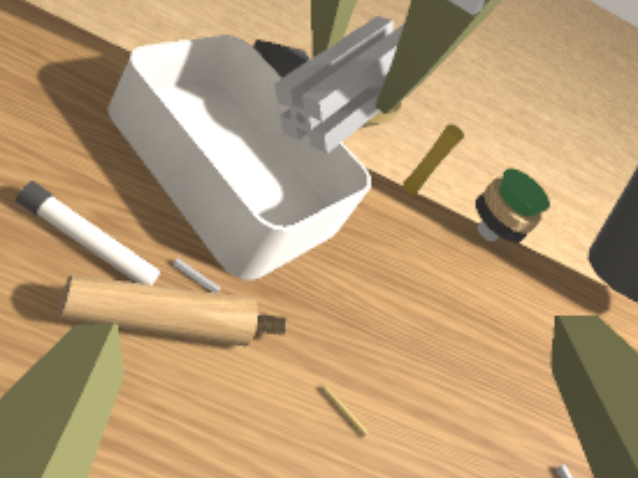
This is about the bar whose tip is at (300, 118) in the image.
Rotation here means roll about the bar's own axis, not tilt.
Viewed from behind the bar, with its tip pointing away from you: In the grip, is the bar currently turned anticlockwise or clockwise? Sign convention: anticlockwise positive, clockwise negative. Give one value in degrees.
-22.0

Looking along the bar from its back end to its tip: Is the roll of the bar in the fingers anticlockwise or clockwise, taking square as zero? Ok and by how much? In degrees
clockwise, 22.0 deg

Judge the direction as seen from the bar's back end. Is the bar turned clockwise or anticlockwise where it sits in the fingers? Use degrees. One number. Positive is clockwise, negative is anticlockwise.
22.0

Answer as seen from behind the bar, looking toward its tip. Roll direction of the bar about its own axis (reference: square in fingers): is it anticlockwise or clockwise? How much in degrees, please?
clockwise, 22.0 deg
